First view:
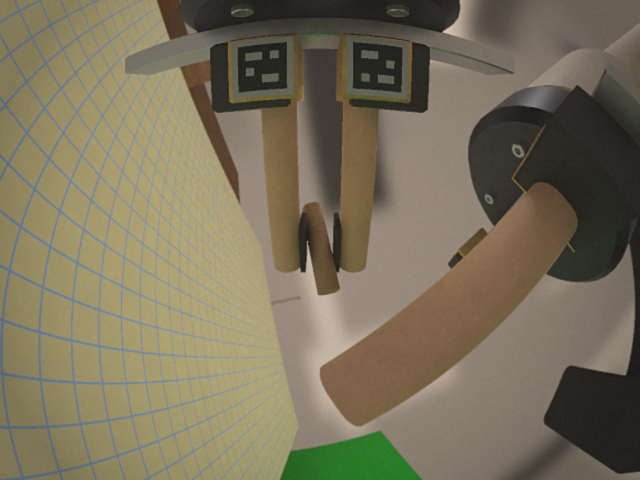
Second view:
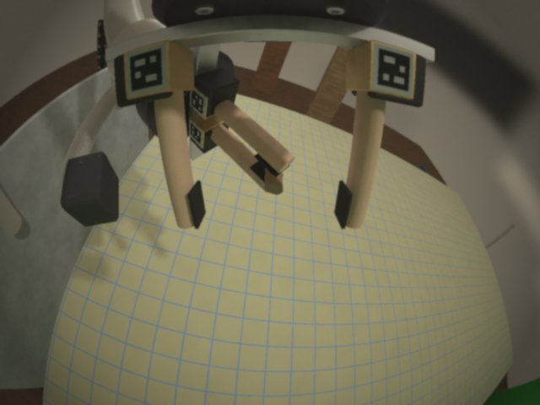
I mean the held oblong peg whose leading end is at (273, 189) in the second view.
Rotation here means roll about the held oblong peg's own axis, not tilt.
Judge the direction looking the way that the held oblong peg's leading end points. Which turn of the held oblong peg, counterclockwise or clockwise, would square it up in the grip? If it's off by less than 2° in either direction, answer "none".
Clockwise
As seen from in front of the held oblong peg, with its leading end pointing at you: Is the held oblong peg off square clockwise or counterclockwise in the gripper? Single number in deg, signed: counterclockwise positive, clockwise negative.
-10
